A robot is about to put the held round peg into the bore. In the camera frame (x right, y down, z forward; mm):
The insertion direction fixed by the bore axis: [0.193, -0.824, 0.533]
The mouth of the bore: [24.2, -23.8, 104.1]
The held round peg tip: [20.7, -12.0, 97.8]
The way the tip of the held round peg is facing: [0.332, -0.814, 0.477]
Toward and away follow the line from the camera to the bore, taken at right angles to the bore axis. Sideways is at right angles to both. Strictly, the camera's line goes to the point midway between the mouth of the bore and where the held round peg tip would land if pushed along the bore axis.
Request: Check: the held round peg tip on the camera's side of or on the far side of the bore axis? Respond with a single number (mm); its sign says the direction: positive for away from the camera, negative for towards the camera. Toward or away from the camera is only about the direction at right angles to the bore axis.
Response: +1
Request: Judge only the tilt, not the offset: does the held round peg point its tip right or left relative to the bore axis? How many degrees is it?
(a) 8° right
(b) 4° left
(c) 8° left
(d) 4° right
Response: a
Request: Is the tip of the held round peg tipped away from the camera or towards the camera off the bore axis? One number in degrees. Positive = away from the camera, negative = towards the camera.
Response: -1
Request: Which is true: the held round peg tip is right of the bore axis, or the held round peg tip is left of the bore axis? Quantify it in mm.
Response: Left, 1 mm
